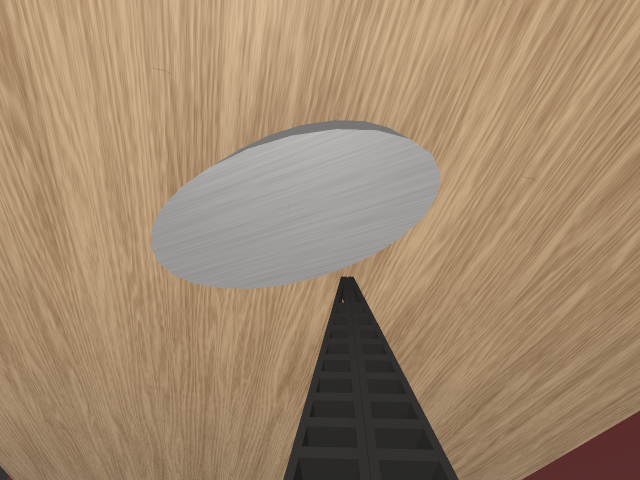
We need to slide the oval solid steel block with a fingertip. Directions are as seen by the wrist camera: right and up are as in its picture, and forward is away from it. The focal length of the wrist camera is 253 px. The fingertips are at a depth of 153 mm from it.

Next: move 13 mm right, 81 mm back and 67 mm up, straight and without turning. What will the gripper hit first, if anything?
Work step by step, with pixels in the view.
Path of the gripper's tip: (347, 282) to (422, 94)
Height above the table: 14 mm to 51 mm
After 25 mm, a finger hits the oval solid steel block at (346, 266).
Answer: The oval solid steel block

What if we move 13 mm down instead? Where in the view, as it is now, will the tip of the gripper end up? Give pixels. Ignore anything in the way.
(347, 304)

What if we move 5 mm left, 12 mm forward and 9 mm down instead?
(337, 292)

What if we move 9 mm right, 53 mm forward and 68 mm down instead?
(350, 354)

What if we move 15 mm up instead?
(346, 257)

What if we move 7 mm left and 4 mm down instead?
(334, 289)
